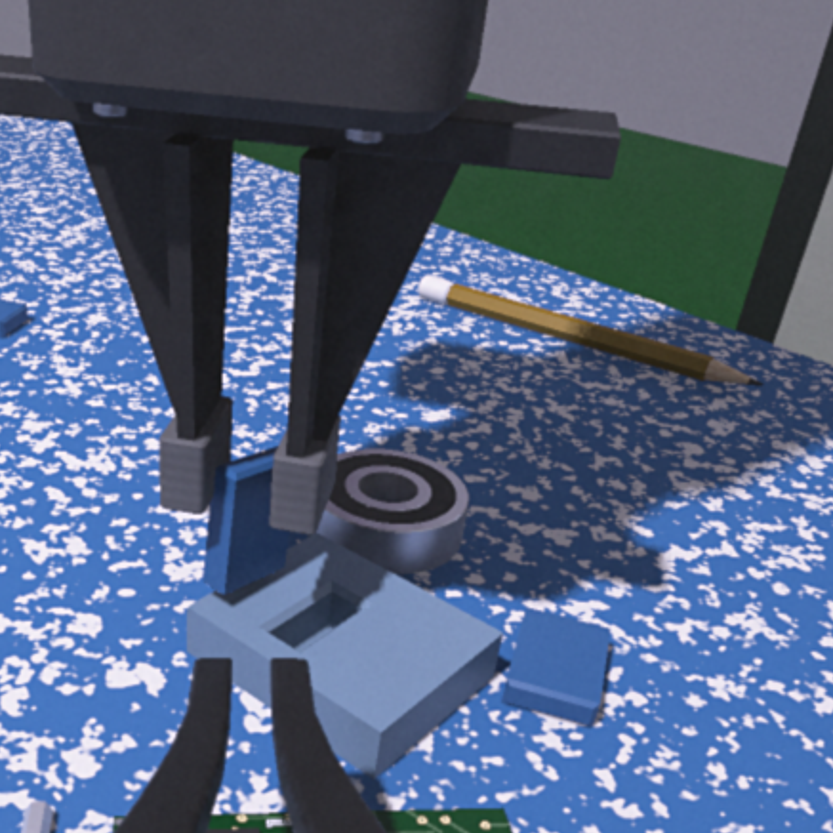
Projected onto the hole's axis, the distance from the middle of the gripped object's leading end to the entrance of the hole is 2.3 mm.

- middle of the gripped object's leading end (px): (244, 578)
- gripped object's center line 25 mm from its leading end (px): (257, 459)
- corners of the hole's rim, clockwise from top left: (268, 626), (332, 586), (363, 603), (299, 646)
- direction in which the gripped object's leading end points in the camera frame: [-0.10, 0.88, 0.46]
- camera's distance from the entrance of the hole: 19.3 cm
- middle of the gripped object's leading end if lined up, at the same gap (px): (317, 605)
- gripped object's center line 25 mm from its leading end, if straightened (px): (250, 464)
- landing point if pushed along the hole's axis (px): (243, 587)
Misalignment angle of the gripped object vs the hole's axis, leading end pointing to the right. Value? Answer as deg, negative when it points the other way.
-3
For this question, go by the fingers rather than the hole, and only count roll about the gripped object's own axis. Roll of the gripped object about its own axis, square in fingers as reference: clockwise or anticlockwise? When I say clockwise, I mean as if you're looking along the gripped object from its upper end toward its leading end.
clockwise
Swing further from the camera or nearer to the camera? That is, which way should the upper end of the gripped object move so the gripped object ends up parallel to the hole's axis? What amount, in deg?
nearer, 5°
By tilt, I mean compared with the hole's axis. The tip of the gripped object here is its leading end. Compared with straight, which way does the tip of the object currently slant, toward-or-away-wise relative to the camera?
Toward the camera
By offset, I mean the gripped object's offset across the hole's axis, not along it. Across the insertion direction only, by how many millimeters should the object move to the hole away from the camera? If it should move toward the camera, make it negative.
-6.7 mm
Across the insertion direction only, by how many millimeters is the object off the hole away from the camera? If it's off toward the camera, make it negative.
+6.7 mm
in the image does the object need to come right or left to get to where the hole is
right
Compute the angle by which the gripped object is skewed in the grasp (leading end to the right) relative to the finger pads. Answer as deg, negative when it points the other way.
-2
